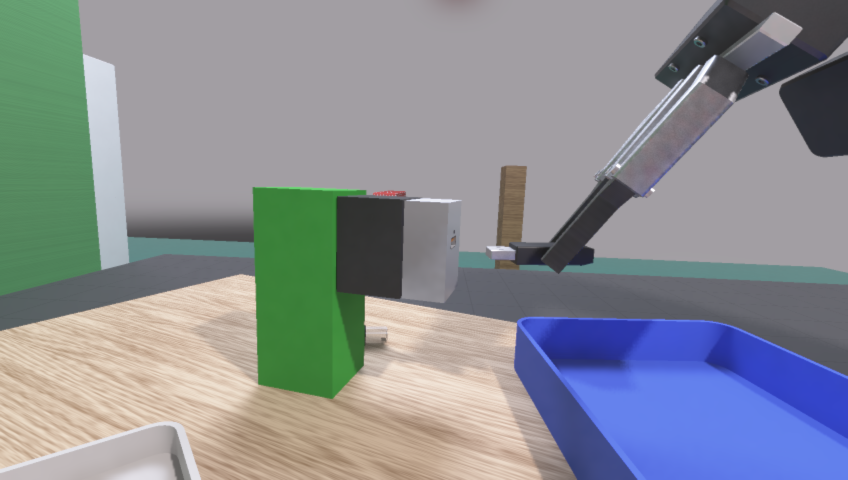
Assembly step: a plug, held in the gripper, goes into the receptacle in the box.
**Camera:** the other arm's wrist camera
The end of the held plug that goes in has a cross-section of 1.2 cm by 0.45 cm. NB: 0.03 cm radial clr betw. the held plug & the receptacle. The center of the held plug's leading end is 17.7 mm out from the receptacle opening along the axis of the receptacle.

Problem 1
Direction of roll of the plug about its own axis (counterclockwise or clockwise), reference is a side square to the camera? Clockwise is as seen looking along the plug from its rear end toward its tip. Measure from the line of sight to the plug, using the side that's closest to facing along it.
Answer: Counterclockwise
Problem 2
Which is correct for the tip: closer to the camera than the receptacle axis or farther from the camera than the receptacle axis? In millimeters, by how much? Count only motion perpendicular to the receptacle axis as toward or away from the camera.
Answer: Can't tell exactly from this view: probably between 8.0 mm closer and 4.0 mm farther. A closer look or another angle would help.
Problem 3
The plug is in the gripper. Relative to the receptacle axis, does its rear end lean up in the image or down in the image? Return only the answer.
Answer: Up
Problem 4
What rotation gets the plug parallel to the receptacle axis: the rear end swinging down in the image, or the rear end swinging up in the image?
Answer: Down
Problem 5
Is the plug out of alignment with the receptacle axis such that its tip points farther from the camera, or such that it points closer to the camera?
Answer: Closer
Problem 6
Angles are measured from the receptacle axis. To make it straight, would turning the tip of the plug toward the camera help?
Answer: No
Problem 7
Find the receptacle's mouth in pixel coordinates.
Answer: (453, 242)
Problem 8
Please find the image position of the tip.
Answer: (488, 252)
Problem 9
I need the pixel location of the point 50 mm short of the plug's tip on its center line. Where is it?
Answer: (586, 254)
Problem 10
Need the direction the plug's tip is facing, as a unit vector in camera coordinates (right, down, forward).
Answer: [-1.00, -0.02, -0.06]
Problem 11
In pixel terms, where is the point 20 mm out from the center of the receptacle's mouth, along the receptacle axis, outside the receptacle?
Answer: (493, 245)
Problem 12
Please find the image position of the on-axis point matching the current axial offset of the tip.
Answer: (488, 244)
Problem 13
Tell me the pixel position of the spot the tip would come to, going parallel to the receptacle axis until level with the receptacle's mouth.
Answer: (453, 249)
